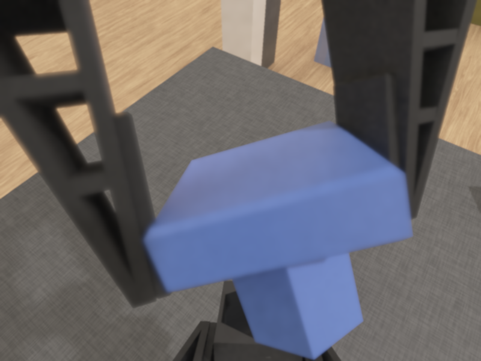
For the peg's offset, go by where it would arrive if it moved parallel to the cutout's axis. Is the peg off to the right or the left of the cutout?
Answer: It's off to the right.

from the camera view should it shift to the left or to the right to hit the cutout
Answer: to the left

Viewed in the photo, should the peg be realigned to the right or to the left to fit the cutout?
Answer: Left

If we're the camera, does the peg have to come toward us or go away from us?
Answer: away from us

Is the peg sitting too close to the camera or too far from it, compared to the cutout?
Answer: Too close

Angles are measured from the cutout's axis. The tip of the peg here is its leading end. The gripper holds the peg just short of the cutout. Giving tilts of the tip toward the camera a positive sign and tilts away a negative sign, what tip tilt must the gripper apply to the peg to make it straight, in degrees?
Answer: +4°

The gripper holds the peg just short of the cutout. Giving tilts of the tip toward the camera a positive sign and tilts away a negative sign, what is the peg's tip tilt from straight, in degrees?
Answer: -4°

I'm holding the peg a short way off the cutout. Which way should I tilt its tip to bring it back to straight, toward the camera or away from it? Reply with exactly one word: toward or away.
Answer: toward

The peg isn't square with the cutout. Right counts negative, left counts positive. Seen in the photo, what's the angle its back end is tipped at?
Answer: 16°

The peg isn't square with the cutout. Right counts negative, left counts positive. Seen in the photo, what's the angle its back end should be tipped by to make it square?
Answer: -16°

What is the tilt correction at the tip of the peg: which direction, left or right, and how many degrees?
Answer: Left, 16°
